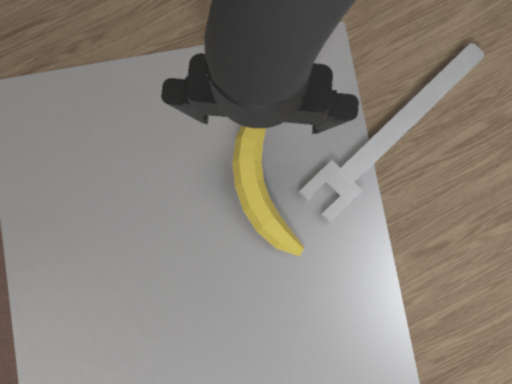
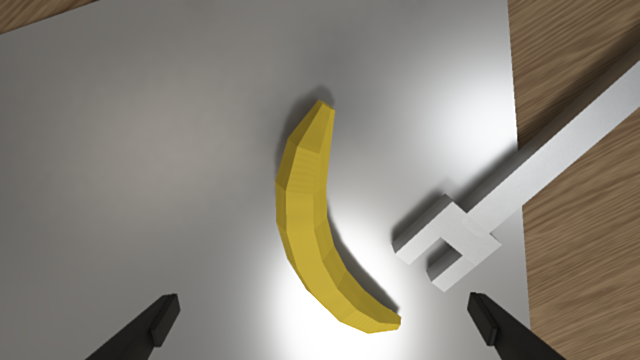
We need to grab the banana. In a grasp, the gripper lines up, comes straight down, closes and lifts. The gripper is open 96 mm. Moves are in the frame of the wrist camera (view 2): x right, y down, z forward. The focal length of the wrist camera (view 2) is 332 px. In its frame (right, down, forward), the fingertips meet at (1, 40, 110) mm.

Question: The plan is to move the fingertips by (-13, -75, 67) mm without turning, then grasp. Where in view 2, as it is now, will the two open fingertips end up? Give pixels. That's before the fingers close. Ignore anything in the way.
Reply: (208, 115) and (388, 113)

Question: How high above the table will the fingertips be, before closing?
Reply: 13 mm

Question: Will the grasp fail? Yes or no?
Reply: Yes

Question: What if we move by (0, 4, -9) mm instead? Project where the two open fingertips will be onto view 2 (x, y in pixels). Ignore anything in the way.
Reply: (166, 325) and (481, 324)

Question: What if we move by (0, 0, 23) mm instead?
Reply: (203, 279) and (442, 278)

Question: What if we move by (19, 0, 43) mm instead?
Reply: (260, 266) and (468, 265)

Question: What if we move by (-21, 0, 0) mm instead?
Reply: (117, 301) and (405, 300)
